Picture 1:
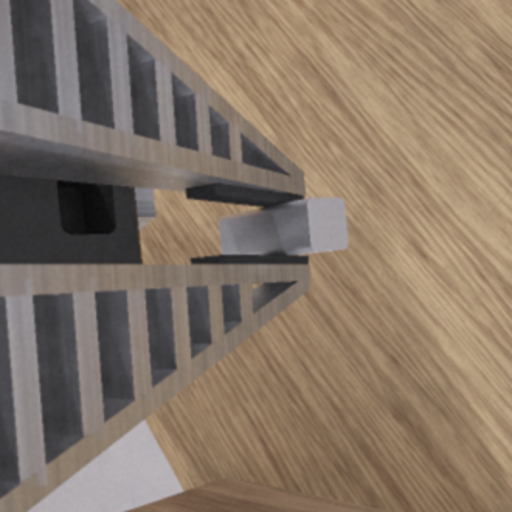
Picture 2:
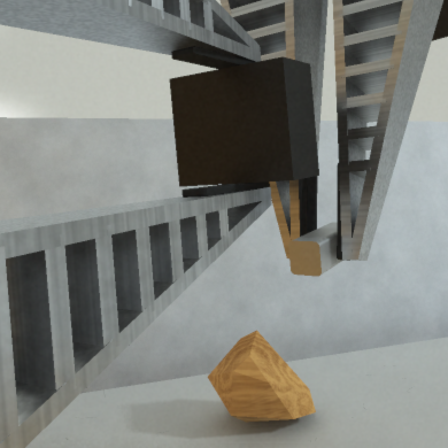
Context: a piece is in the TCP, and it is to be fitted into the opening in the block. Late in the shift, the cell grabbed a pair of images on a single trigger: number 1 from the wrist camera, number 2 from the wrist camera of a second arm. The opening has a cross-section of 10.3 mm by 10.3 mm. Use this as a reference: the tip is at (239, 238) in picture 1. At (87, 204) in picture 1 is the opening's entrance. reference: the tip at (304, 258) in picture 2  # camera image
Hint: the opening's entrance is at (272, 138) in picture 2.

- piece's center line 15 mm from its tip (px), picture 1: (287, 230)
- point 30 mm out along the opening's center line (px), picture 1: (187, 170)
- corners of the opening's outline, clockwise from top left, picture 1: (55, 173), (111, 176), (117, 234), (61, 235)
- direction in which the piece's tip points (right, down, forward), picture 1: [-0.66, 0.02, 0.75]
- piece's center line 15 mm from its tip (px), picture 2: (328, 245)
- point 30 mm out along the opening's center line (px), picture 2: (318, 137)
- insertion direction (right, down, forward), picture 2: [-0.49, 0.07, -0.87]
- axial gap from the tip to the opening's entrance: 0 mm
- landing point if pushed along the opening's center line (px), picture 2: (304, 258)
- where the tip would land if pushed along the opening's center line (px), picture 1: (237, 238)
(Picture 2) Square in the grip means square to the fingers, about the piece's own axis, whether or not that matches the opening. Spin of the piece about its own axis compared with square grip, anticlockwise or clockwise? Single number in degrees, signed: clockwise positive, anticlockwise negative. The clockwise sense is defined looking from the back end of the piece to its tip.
-2
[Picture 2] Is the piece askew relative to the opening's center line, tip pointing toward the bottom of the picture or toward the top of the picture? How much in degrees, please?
1° down
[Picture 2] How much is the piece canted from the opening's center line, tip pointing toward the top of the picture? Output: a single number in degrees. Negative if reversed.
-1
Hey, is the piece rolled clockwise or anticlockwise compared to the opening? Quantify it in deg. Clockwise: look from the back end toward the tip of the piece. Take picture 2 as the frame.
1° anticlockwise
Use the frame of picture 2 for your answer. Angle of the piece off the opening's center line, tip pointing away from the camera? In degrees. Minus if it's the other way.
2
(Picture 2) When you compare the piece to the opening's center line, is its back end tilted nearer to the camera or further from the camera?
nearer
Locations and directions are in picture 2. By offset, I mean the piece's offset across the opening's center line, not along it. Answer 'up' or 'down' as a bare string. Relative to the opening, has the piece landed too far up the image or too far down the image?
down
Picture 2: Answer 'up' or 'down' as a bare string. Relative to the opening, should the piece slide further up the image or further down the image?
up
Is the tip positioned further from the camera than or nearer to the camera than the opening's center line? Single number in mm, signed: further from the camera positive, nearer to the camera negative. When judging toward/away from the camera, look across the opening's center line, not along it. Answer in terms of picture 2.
0
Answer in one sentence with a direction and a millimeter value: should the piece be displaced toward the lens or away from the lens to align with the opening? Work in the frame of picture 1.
It should be displaced 30 mm toward the lens.
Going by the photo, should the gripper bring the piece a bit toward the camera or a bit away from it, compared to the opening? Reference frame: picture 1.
A bit toward the camera, 30 mm.
